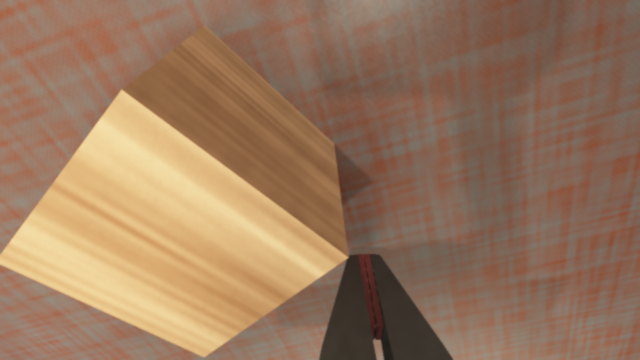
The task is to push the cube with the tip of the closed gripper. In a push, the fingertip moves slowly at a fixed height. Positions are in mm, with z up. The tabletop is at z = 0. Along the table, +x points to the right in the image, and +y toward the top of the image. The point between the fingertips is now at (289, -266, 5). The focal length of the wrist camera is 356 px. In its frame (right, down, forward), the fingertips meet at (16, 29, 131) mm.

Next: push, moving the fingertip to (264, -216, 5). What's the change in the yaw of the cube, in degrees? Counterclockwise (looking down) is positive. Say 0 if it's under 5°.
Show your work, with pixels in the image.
The push goes from (363, 259) to (288, 136).
In the image, it goes mostly up.
The center of mass is at (204, 188). Projected to the push's height, it's at (220, 152).
The push's line passes right of the center of mass.
Pushing up, right of the center of mass, turns it counterclockwise.
Answer: 31
